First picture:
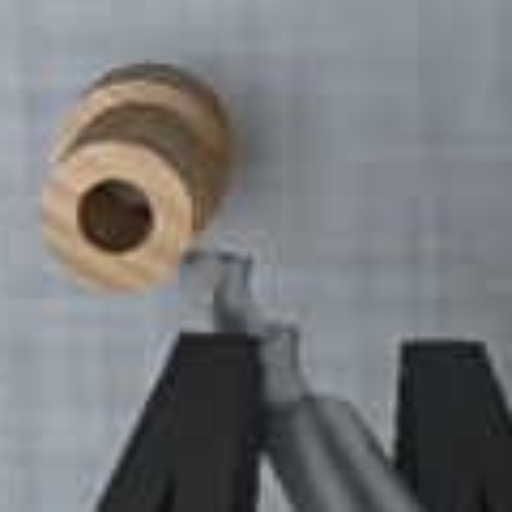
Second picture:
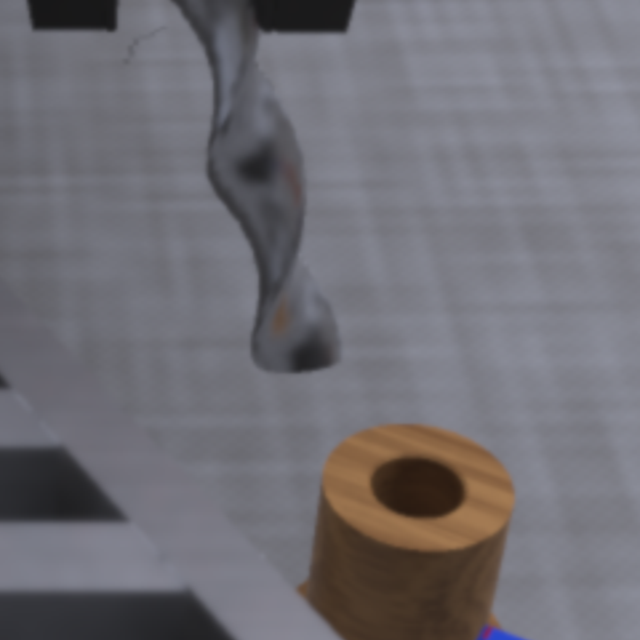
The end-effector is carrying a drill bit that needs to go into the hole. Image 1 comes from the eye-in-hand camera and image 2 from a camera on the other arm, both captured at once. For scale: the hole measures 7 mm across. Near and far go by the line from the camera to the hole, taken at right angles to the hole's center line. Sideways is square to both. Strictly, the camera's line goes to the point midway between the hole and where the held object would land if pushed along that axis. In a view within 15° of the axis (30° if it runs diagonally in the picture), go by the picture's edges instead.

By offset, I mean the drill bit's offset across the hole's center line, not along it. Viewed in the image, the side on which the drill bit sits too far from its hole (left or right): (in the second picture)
Left
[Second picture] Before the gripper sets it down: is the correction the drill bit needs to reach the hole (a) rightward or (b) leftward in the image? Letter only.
a
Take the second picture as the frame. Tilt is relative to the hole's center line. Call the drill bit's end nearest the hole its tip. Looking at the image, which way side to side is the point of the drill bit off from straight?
Right
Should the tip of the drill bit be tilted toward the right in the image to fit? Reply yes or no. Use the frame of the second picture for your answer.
no
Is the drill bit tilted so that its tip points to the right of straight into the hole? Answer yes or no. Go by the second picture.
yes
